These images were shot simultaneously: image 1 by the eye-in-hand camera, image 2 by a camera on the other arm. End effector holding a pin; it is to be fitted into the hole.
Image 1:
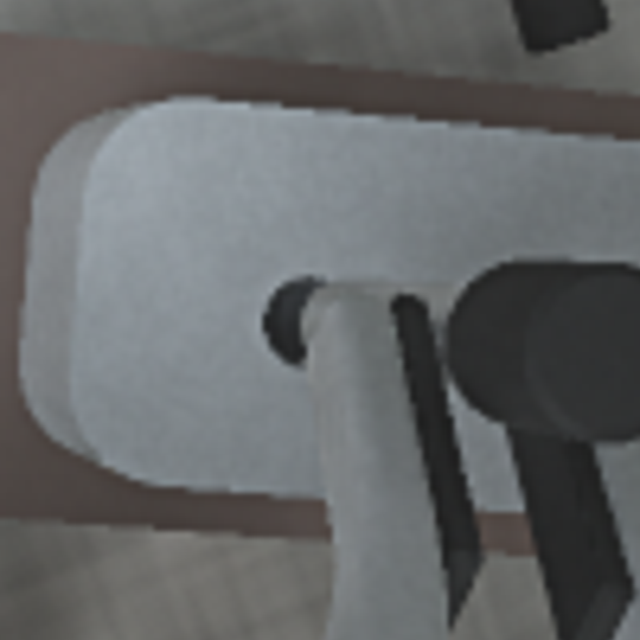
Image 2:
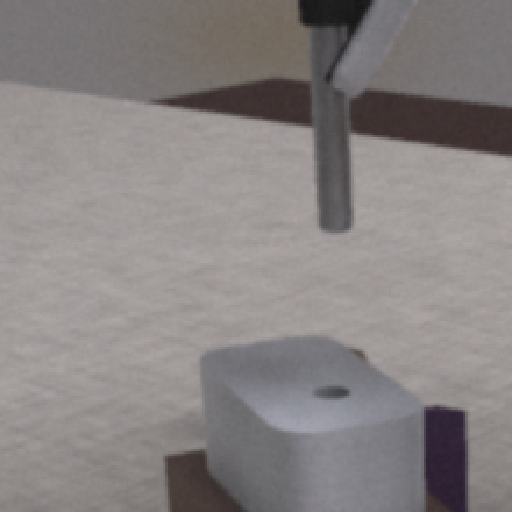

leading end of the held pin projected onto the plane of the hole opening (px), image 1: (229, 310)
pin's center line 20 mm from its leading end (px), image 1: (453, 336)
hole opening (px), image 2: (331, 392)
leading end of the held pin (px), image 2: (336, 230)
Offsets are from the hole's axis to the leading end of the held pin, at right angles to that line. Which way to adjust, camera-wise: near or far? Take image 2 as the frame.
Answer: Far.
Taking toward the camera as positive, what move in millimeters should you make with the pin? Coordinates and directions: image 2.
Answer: -5.3 mm
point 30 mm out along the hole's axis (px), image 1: (443, 341)
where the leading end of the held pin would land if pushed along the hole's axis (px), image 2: (342, 403)
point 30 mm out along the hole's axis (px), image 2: (324, 211)
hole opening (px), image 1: (307, 322)
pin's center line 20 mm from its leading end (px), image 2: (330, 96)
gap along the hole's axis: 28.3 mm
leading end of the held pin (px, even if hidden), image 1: (344, 325)
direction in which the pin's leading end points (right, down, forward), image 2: [0.03, 0.88, 0.47]
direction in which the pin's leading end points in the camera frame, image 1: [-0.16, 0.04, 0.99]
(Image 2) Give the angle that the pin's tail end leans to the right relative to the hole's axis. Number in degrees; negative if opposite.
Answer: -1
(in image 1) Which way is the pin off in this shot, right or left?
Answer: It's off to the left.
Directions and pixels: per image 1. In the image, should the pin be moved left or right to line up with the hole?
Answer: Right
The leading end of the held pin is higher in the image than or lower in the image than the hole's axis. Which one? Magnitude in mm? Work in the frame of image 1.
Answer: 0.9 mm higher
